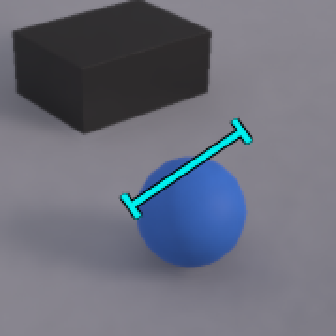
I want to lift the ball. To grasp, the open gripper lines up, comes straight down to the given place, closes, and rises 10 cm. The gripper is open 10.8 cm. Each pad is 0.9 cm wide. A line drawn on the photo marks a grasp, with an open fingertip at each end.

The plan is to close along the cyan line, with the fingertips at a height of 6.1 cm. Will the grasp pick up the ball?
No.
